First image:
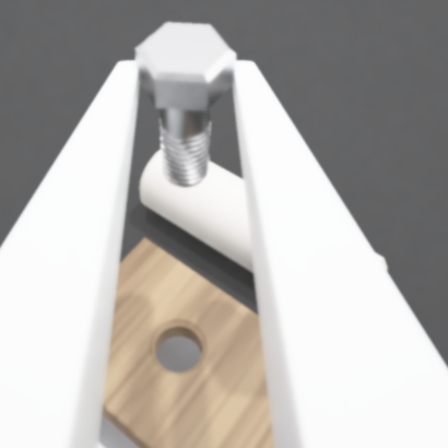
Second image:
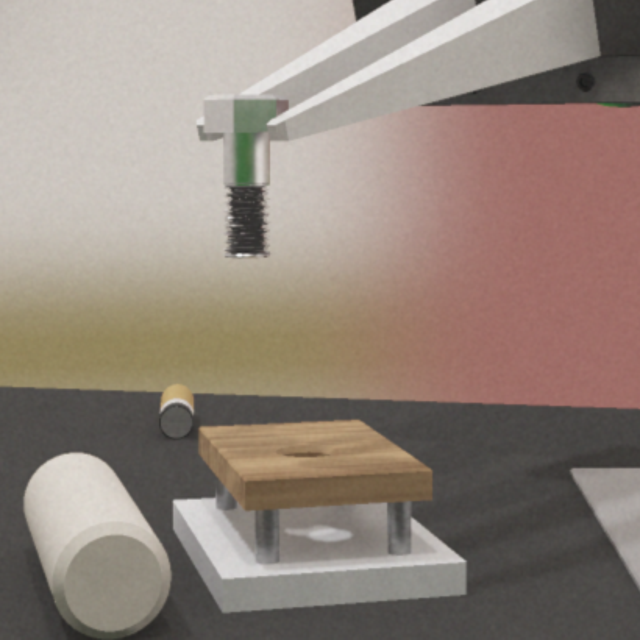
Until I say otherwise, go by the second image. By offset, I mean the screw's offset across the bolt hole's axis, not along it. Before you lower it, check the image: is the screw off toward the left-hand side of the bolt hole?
Yes

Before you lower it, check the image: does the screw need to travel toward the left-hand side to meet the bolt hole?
No

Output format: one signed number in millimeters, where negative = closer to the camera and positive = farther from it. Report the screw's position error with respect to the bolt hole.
-12
